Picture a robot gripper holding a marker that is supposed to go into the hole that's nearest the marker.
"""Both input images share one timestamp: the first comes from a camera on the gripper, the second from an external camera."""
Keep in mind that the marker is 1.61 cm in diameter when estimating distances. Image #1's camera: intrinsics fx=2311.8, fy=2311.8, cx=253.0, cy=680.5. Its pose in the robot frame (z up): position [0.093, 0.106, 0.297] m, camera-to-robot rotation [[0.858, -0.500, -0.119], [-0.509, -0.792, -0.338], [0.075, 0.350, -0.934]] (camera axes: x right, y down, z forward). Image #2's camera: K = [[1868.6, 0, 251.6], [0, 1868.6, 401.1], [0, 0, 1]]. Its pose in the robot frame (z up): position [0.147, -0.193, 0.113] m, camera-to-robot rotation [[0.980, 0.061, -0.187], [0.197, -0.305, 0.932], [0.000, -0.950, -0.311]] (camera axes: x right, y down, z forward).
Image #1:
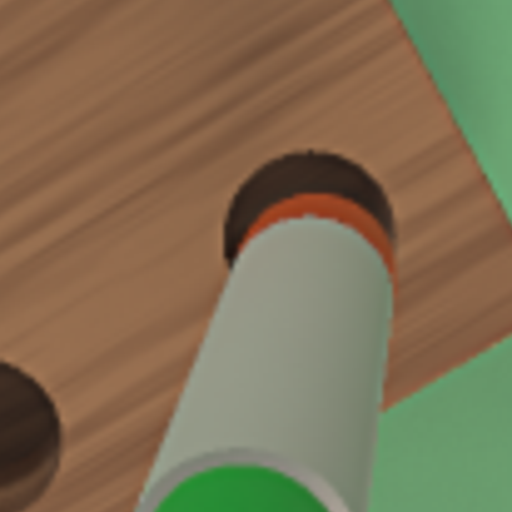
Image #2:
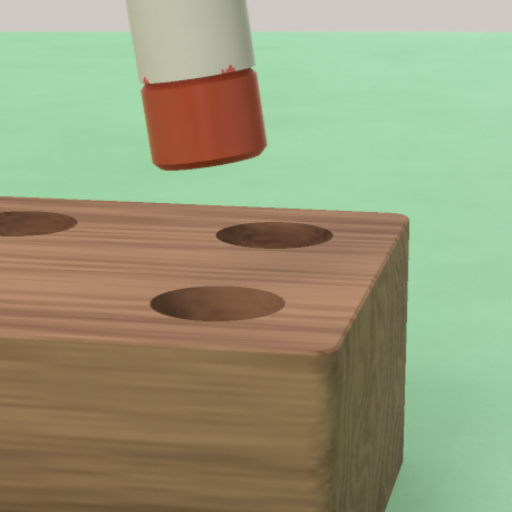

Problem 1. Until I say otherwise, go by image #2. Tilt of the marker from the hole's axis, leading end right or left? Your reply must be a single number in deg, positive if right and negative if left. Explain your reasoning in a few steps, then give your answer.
Leading end at (210,160)
10 mm back along its center line: (199,88)
If it were straight, that would be at (210,88)
The difference has a component of 10.8 px left
At about 7.32 px/mm, that's 10.8 / 7.32 = 1.5 mm
Its tail end leans asin(1.5 / 10) = 9° that way, so its leading end points right
Final answer: 9
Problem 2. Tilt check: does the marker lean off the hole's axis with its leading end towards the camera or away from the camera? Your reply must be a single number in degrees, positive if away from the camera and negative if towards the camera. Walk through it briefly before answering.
If it were straight, the marker would be seen about 79° from end-on
It's seen about 84° from end-on
Its tail end leans 84 - 79 = 5° away from the camera, so its leading end points towards the camera
Final answer: -5
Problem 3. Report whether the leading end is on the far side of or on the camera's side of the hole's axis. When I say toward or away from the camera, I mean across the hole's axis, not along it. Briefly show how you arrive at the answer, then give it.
Leading end at (210,160), hole at (217,303)
Gap along the axis ≈ 20.1 mm
Pushed straight in, it lands at (211,301)
Its miss has a component of 1.8 px away from the camera
Scale that way ≈ 1.84 px/mm
Offset = 1.8 / 1.84 = 1.0 mm
Final answer: Far side
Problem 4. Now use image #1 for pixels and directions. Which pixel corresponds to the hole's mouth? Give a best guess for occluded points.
(309,238)
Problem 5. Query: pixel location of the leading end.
(317,271)
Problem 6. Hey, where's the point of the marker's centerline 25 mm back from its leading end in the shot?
(300,334)
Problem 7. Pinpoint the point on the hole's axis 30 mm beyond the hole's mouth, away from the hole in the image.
(339,291)
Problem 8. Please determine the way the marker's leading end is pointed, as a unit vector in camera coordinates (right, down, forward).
[0.08, -0.39, 0.92]
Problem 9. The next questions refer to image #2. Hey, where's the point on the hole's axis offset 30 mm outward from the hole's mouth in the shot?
(216,89)
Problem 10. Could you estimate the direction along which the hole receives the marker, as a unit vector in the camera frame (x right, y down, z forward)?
[0.00, 0.95, 0.31]
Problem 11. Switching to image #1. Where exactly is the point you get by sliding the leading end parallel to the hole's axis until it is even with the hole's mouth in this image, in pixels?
(298,237)
